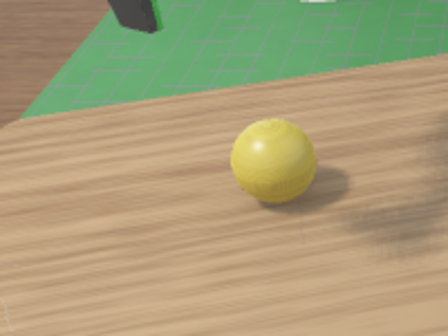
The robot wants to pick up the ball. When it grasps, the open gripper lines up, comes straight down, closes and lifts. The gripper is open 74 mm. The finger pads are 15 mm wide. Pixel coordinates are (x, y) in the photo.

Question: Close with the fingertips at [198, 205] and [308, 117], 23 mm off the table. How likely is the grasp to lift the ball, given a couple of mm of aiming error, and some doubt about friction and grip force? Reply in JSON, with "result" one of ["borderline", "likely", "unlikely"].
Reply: {"result": "borderline"}
